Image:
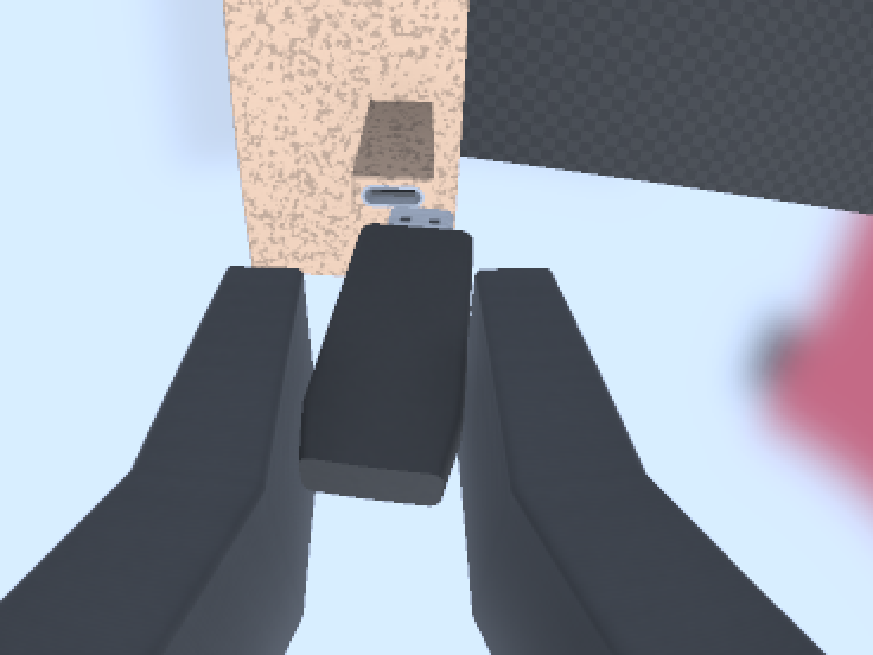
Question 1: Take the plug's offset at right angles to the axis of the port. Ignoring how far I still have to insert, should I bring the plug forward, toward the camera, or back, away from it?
I should bring it back.
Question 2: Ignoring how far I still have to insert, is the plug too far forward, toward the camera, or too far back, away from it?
It's too far forward.
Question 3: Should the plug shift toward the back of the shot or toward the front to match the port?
Toward the back
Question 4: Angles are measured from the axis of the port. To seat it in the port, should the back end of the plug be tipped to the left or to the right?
right
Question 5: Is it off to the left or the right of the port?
right
